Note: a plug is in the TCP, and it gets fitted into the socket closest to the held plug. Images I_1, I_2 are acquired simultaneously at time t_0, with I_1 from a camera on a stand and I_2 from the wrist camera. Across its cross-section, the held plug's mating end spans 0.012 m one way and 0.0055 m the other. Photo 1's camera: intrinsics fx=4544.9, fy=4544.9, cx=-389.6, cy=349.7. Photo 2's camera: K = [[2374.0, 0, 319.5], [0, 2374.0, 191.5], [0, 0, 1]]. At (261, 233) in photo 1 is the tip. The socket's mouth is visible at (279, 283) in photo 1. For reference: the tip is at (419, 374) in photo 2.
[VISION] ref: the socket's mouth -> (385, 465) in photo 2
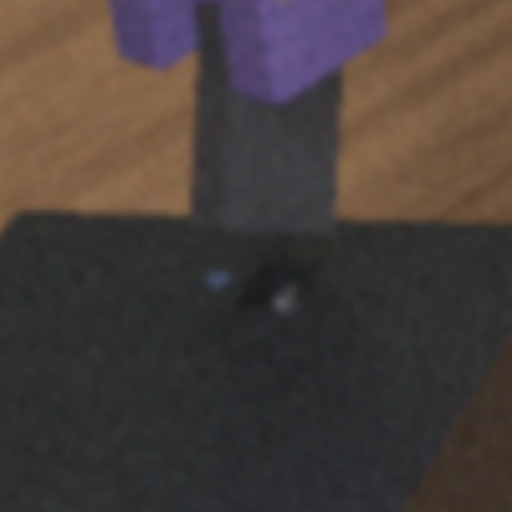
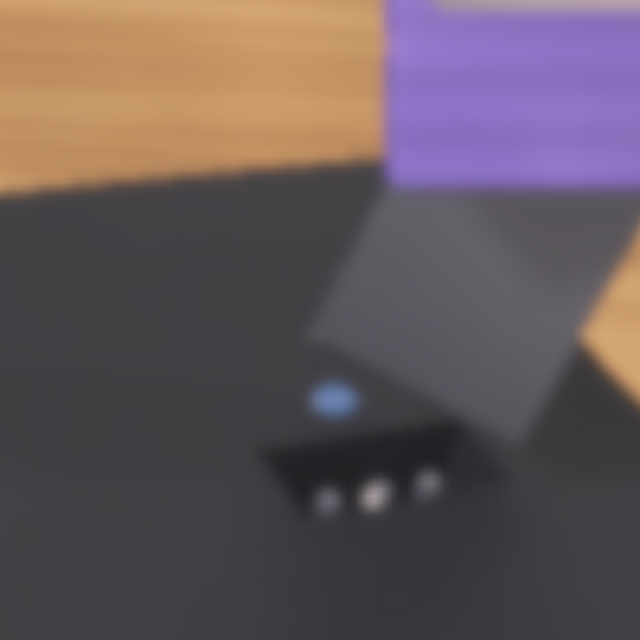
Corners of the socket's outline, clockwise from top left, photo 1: (266, 259), (328, 261), (293, 309), (229, 306)
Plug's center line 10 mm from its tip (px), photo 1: (267, 121)
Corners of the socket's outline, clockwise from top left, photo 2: (255, 450), (459, 418), (514, 481), (305, 517)
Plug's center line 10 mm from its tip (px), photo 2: (507, 212)
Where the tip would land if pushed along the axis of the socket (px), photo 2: (405, 437)
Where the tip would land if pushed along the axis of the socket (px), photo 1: (264, 274)
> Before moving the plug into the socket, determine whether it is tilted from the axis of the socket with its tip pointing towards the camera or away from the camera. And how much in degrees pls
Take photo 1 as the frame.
Towards, 16 degrees
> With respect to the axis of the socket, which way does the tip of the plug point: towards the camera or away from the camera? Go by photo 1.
Towards
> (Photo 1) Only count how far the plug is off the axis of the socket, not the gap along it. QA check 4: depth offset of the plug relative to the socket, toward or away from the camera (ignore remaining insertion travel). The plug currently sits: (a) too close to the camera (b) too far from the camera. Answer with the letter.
b
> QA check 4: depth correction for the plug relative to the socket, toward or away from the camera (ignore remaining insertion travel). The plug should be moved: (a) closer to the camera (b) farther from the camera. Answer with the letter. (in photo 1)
a
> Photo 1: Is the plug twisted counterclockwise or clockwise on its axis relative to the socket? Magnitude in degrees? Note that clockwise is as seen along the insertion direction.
Clockwise, 41 degrees
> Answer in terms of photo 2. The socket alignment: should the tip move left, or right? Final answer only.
Left
